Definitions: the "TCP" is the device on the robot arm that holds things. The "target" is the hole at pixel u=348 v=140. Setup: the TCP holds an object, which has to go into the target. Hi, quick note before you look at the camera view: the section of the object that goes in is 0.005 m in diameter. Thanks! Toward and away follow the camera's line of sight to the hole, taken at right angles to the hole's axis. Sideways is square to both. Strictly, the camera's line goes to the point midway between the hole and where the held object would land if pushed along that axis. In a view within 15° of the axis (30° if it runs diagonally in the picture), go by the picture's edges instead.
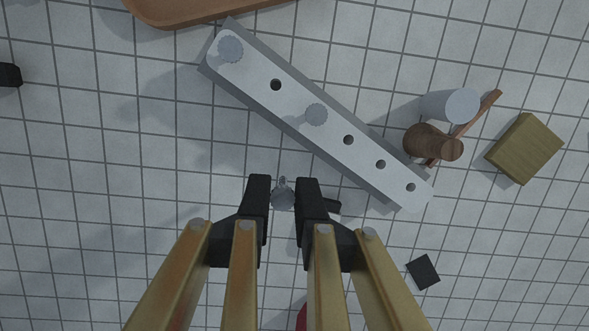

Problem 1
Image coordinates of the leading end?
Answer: (283, 179)
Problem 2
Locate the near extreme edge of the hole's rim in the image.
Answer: (346, 135)
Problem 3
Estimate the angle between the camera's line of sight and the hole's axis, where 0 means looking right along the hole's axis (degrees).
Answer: 19
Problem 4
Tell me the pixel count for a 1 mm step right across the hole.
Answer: 1.7
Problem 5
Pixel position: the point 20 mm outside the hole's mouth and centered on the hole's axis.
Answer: (359, 146)
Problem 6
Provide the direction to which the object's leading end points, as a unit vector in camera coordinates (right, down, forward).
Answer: [-0.03, -0.25, 0.97]
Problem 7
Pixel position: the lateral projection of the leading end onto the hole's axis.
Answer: (351, 141)
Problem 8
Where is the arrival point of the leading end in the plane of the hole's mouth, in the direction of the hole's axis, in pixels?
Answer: (282, 176)
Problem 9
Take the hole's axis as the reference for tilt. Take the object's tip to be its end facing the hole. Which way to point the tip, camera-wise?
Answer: Toward the camera.
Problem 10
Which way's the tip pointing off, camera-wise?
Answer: Away from the camera.
